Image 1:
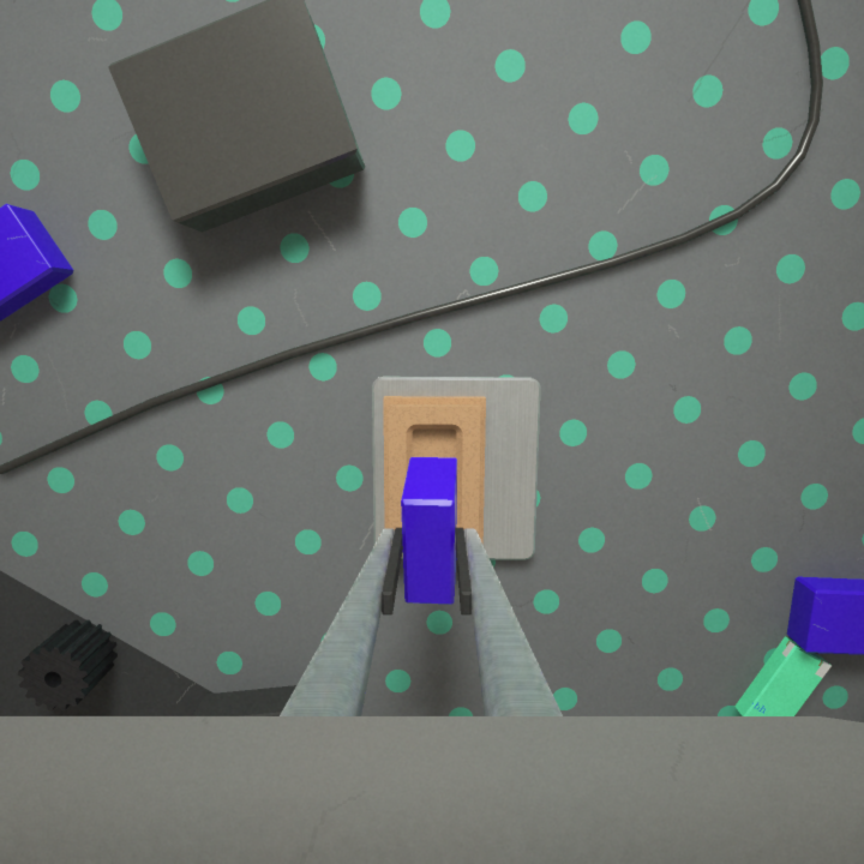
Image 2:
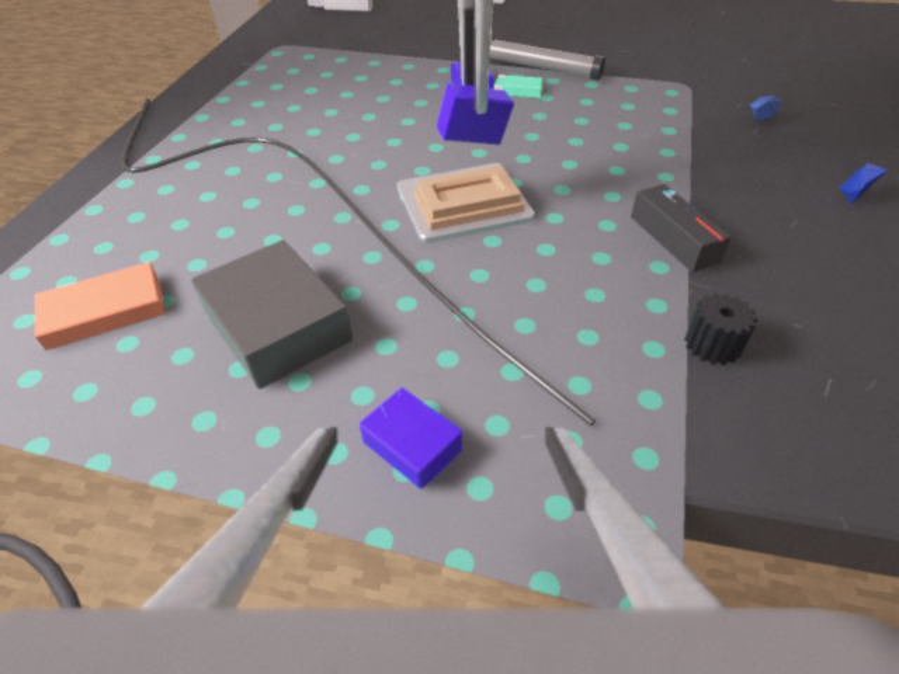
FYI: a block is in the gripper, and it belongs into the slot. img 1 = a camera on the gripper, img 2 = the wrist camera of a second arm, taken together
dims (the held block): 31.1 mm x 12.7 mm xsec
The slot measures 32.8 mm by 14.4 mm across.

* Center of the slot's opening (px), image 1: [434, 480]
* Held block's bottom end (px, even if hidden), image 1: [434, 505]
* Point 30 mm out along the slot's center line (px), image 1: [433, 507]
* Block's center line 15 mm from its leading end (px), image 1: [430, 536]
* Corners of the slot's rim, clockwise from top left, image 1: [411, 429], [457, 430], [455, 529], [411, 528]
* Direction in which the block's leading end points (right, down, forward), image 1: [0.06, -0.43, 0.90]
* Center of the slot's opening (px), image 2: [468, 186]
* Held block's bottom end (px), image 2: [468, 137]
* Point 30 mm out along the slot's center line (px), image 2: [468, 134]
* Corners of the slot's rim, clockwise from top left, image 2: [434, 185], [492, 174], [502, 188], [442, 200]
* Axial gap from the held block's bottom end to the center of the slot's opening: 28.3 mm
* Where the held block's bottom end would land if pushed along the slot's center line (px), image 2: [468, 186]
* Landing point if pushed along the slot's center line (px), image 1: [434, 480]

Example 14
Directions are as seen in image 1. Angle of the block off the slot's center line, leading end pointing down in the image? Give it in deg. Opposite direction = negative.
-15.4

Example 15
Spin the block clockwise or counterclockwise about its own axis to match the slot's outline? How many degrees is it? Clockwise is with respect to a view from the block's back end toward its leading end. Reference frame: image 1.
0.4° clockwise

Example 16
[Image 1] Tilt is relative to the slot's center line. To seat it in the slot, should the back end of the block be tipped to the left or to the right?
right

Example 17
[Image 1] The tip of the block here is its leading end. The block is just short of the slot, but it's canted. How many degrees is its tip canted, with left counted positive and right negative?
-3.3°

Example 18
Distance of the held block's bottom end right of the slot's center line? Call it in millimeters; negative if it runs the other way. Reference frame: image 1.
+0.2

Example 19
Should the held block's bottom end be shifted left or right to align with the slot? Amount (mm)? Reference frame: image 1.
0.2 mm left
